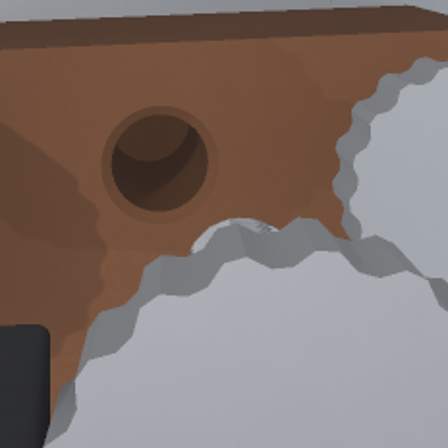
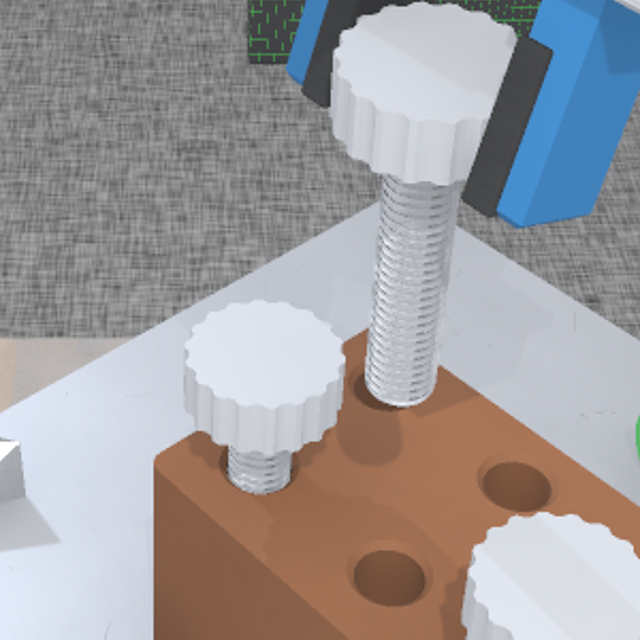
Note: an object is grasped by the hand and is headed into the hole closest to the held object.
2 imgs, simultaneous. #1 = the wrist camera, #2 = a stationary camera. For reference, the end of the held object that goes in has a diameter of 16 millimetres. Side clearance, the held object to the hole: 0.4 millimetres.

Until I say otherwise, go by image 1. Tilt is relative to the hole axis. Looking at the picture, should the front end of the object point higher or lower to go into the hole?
higher
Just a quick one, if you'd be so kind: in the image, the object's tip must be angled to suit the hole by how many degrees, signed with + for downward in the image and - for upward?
-3°
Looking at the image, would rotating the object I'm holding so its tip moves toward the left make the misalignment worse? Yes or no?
No
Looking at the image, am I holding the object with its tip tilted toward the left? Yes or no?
No
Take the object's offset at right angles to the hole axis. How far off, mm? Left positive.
-9 mm
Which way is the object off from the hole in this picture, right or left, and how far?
Right, 9 mm
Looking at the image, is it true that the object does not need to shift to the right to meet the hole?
Yes
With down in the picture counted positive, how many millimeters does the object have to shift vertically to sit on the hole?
-6 mm
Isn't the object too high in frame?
No
